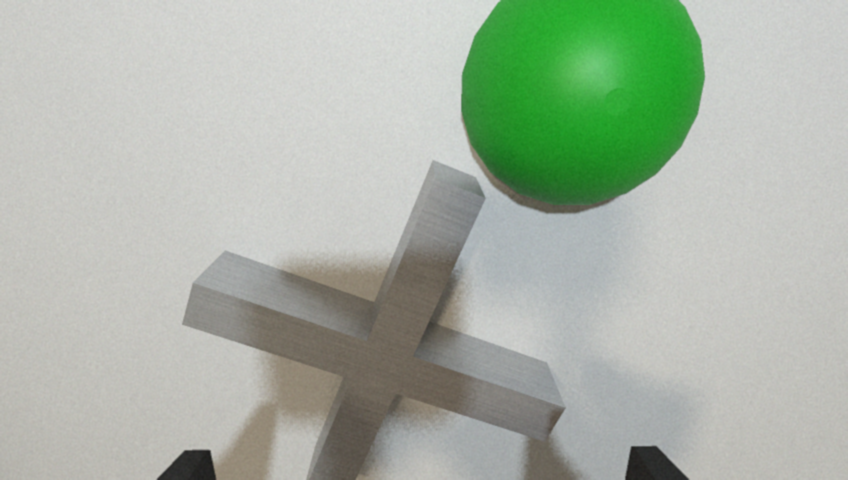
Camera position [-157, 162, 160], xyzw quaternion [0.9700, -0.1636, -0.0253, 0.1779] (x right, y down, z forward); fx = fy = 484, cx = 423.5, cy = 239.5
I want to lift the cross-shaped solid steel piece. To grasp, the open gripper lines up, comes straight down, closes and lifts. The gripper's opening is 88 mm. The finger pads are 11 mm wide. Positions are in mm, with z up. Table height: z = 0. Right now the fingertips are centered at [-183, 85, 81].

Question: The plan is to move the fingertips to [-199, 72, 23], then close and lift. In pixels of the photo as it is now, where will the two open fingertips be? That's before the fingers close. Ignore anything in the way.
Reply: [256, 371] and [518, 369]

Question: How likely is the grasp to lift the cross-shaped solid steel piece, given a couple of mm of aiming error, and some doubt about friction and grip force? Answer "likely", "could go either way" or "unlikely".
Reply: could go either way
